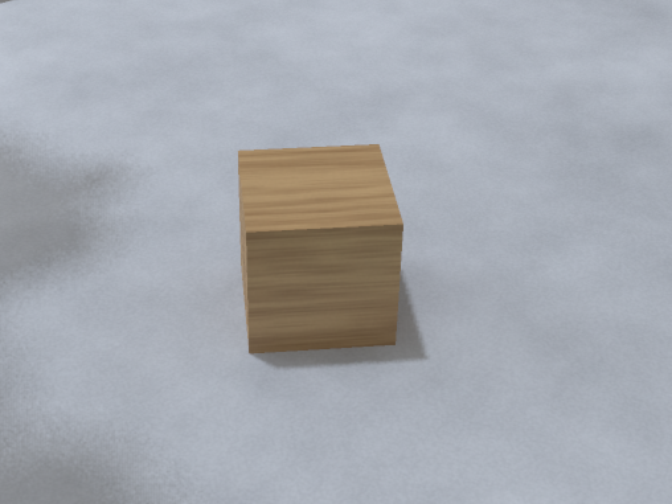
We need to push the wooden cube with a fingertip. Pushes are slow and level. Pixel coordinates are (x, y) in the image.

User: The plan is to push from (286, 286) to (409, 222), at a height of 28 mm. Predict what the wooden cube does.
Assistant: It slides, and turns counterclockwise by about 25° (seen from above).
